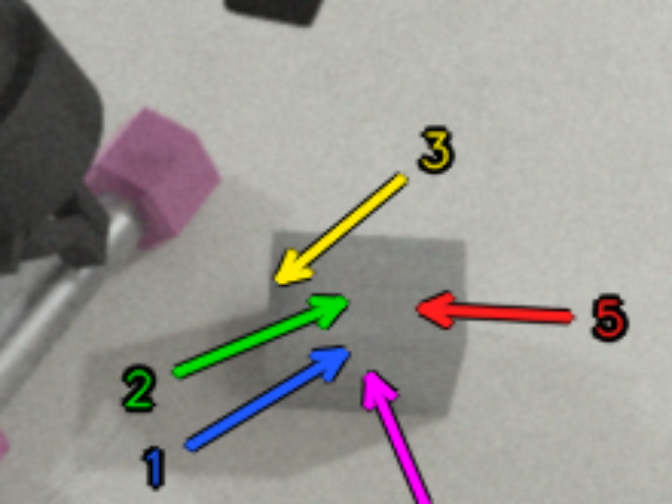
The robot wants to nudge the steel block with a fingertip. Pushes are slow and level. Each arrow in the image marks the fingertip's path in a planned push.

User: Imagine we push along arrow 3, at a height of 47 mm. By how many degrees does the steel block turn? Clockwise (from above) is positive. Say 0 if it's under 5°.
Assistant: -31
